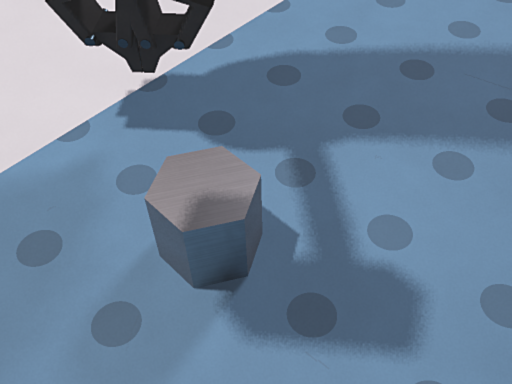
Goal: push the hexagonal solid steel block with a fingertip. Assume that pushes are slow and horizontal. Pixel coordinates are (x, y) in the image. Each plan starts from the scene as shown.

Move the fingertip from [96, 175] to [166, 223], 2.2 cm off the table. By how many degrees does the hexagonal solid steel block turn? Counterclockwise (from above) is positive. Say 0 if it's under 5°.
15

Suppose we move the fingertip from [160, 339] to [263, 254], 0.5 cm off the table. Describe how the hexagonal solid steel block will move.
It slides, and turns counterclockwise by about 45° (seen from above).

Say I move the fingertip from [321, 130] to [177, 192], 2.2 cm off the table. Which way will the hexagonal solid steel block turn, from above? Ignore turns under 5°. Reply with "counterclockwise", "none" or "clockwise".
counterclockwise
